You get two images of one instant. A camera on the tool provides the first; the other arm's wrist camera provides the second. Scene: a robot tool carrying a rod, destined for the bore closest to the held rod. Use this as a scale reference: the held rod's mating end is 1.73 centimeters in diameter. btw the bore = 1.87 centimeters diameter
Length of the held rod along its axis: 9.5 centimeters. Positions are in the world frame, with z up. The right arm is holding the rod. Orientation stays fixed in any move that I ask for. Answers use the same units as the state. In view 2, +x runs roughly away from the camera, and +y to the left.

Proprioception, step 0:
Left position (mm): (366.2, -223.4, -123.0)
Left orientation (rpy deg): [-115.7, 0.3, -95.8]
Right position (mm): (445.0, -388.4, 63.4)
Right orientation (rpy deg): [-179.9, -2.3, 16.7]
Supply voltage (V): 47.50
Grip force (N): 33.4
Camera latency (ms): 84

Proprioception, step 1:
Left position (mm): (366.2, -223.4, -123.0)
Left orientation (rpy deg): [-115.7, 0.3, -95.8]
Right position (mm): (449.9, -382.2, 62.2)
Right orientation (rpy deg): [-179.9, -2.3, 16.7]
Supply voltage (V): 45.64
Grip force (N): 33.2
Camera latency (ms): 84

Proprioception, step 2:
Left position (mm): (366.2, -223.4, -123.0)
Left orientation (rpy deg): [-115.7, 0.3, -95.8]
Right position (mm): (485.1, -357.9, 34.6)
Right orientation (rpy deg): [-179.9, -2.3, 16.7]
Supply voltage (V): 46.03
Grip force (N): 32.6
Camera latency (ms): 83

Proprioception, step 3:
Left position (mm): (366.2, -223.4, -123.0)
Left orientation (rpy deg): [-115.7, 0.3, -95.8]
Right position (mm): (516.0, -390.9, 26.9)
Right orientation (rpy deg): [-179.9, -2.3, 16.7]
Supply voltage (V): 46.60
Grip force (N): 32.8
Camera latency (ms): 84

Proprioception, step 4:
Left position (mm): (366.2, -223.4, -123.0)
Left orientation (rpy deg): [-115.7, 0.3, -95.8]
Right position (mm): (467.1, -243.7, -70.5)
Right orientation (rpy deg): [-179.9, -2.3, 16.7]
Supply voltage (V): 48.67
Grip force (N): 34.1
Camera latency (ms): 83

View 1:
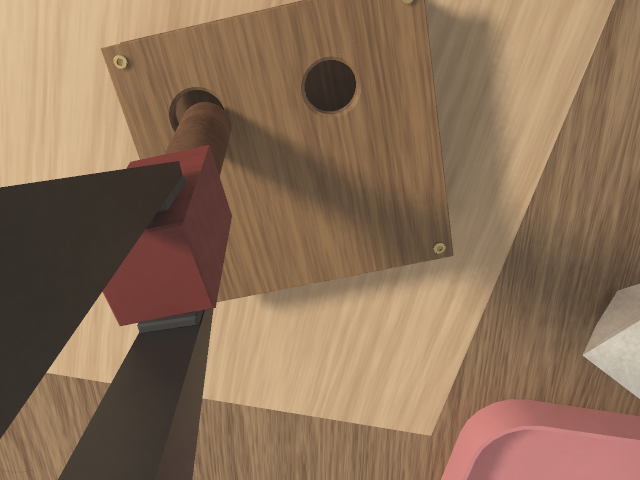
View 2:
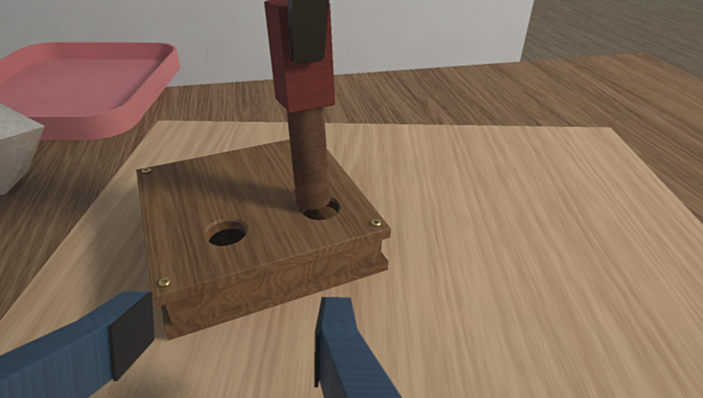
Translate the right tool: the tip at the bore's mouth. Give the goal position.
(464.9, -247.1, -73.3)
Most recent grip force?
34.1 N
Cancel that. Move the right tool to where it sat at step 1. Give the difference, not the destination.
(-17.2, -138.5, 132.7)
